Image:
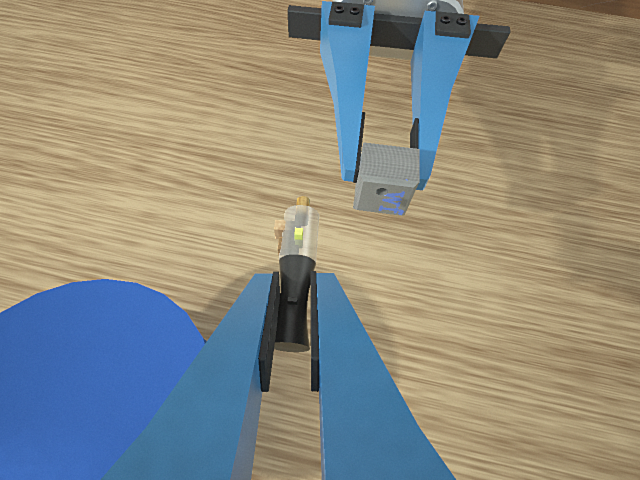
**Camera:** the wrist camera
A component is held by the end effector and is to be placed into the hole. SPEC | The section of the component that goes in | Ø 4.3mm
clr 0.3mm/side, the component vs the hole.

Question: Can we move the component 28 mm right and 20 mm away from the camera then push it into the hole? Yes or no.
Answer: No. Swing the component's tail end 4.5 deg left, pivoting on its tip. Then make that move, and slide it straight in.
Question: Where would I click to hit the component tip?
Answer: (303,199)
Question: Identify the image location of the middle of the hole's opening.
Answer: (382,191)
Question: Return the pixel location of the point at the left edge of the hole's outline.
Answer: (375,191)
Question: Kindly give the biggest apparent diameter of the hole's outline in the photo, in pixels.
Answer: 13
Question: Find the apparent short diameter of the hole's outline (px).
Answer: 7
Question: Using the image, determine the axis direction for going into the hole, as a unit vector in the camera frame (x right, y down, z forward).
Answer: [0.15, -0.87, 0.48]
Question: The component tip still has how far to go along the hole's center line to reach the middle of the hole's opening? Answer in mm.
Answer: 22 mm
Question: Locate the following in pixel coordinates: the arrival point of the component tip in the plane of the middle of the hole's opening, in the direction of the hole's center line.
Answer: (313,149)
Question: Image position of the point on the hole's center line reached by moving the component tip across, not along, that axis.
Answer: (378,239)
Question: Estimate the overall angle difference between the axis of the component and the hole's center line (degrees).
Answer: 4.5
